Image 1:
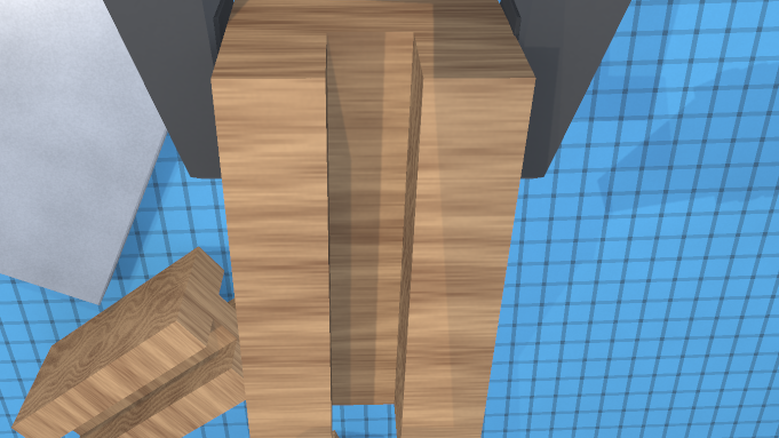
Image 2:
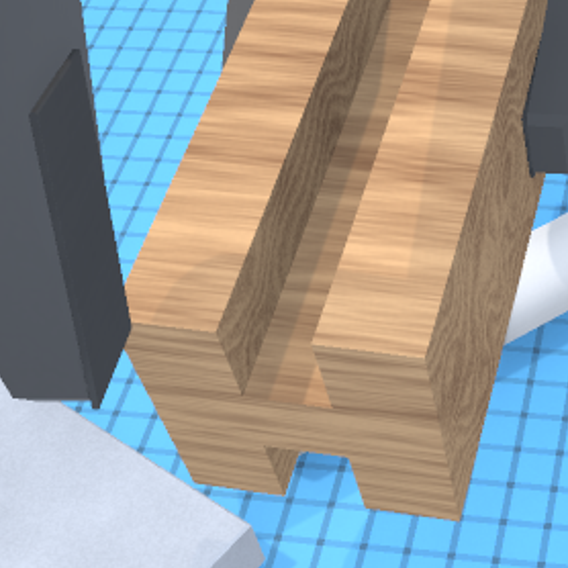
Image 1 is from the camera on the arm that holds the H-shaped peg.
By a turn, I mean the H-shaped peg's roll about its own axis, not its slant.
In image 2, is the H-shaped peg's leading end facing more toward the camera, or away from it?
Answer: Toward
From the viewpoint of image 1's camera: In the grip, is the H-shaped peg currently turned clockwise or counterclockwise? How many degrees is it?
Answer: 2° counterclockwise
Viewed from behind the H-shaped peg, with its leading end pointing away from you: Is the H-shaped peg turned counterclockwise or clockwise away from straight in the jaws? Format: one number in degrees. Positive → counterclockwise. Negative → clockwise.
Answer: 2
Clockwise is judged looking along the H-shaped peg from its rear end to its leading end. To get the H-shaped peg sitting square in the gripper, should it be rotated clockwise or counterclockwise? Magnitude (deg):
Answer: 2° clockwise
